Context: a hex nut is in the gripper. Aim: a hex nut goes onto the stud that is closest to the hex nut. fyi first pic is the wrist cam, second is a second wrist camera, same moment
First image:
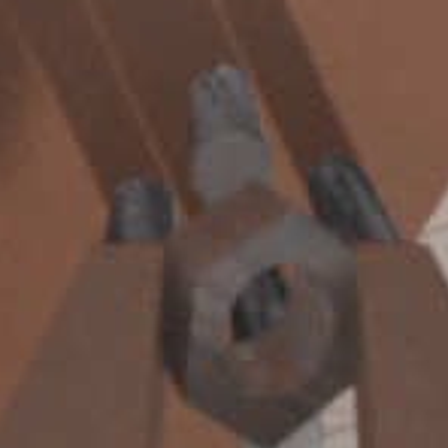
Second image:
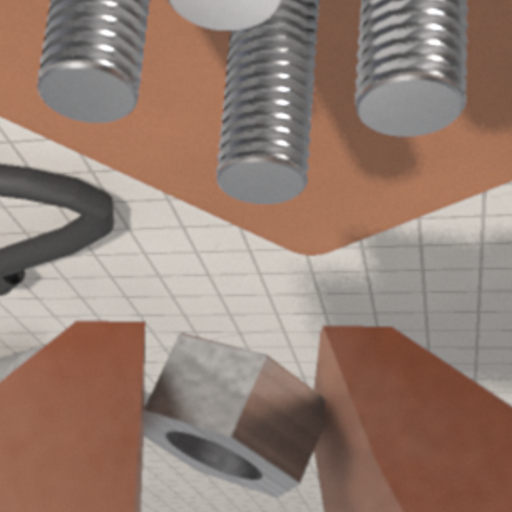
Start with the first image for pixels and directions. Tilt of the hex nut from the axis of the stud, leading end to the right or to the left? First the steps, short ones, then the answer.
Leading end at (242, 283)
10 mm back along its center line: (288, 338)
If it were straight, that would be at (250, 344)
The difference has a component of 38.5 px to the right
At about 12.28 px/mm, that's 38.5 / 12.28 = 3.1 mm
Its back end leans asin(3.1 / 10) = 18° that way, so its leading end points to the left
Answer: left
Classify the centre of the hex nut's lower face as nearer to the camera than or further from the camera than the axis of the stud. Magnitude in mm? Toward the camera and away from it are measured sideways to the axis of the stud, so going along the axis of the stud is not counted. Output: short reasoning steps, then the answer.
The first image: leading end at (242, 283), stud at (231, 171)
The second image: leading end at (247, 379), stud at (261, 183)
Let g be the gap along the axis, d the offset away from the first image's camera, and s the offset to the right in the first image
s ≈ -0.4 mm
In the first image it looks 9.3 mm out along the axis: 0.34 g + 0.94 d = 9.3
In the second image it looks 18.9 mm out along the axis: 0.87 g - 0.49 d + 0.04 s = 18.9
Solving: g = 22.7 mm, d = 1.7 mm
Answer: 1.7 mm further
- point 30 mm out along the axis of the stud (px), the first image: (249, 303)
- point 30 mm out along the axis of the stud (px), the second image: (238, 455)
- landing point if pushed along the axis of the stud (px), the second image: (264, 175)
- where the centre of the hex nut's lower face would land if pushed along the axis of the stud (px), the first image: (230, 187)
